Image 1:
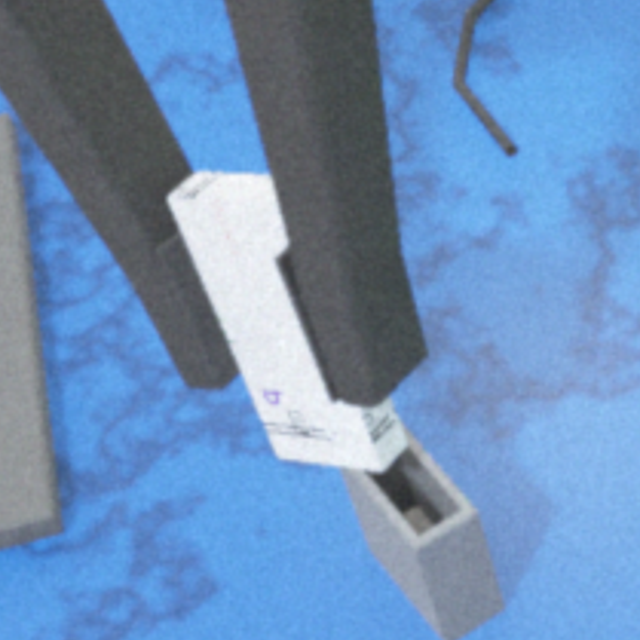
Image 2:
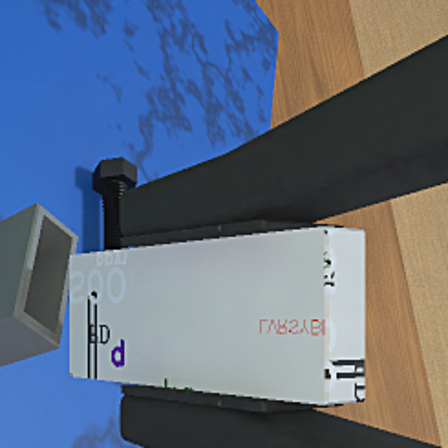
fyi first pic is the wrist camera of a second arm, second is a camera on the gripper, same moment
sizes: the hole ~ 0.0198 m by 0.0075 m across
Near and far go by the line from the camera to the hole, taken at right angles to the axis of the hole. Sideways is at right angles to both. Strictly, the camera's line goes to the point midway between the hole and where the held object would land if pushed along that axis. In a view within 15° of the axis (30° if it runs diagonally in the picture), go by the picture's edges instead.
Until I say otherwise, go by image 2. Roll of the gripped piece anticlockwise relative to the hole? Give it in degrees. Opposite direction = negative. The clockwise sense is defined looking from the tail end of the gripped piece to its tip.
29
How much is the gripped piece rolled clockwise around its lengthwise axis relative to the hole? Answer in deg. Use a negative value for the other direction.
-29
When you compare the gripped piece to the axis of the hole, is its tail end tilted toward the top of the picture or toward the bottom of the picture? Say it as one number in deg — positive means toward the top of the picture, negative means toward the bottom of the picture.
-11
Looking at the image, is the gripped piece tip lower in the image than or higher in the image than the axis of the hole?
lower
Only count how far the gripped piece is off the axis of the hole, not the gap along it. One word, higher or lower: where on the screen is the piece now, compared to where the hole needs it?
lower
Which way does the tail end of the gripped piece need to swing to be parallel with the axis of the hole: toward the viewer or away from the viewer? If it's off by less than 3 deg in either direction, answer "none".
away
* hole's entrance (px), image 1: (404, 479)
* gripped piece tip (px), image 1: (343, 452)
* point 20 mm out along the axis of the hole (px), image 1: (376, 394)
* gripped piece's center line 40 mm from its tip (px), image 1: (246, 210)
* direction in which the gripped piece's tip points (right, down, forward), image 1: [0.19, 0.80, 0.58]
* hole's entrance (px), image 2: (49, 272)
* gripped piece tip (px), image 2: (84, 315)
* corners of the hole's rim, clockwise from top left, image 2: (43, 214), (72, 238), (55, 334), (23, 311)
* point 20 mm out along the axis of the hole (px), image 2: (152, 230)
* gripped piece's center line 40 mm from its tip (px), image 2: (316, 315)
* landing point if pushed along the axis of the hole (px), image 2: (64, 322)
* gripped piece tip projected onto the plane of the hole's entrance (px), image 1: (349, 469)
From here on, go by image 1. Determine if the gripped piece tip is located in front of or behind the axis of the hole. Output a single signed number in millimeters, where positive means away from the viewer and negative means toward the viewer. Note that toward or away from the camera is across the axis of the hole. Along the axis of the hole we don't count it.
5
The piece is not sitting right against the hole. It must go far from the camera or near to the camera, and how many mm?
Near to the camera, by 5 mm.
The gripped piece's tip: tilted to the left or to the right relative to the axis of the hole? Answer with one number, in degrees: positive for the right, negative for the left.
2
